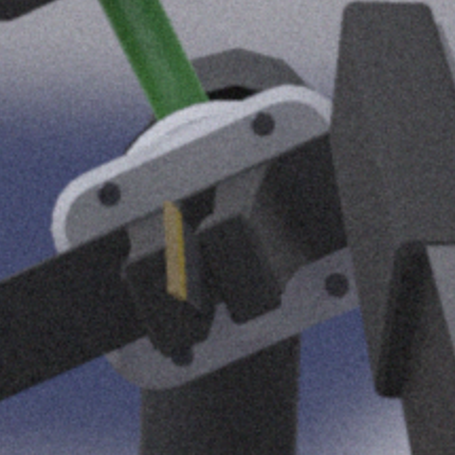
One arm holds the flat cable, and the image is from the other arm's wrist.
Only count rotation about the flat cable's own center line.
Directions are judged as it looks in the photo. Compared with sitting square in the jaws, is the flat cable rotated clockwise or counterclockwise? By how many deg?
Clockwise, 20°

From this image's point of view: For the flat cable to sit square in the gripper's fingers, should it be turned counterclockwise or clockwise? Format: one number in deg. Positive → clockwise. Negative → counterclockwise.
-20

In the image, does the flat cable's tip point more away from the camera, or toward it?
Toward

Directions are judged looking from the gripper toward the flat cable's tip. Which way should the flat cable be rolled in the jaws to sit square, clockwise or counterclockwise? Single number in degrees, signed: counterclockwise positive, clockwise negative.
-20

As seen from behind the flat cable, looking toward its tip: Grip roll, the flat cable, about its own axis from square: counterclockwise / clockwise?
Counterclockwise
